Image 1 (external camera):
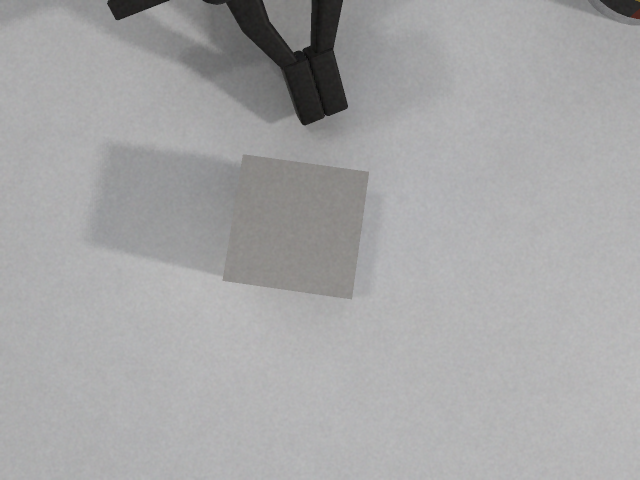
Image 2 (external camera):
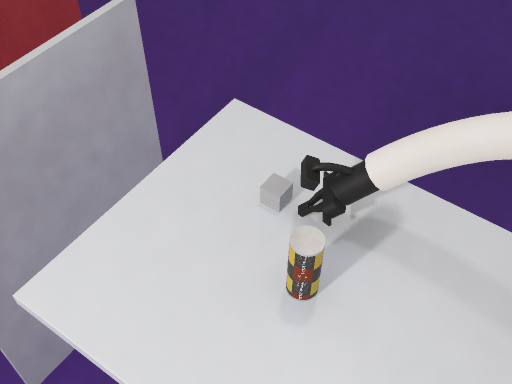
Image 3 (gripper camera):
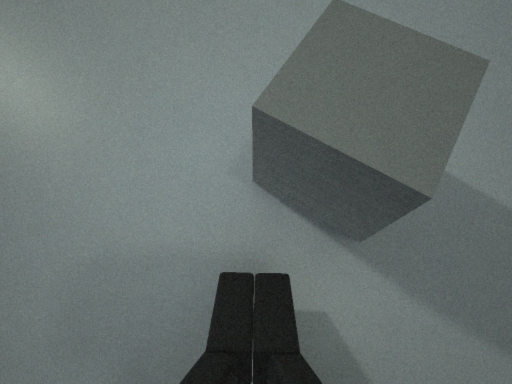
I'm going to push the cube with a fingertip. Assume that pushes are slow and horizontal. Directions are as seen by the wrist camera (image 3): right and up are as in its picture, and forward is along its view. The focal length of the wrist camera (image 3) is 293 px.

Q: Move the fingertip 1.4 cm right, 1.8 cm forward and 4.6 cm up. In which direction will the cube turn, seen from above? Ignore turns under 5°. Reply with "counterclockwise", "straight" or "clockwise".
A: clockwise

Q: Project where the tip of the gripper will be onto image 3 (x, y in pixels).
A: [292, 145]

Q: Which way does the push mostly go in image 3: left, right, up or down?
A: up
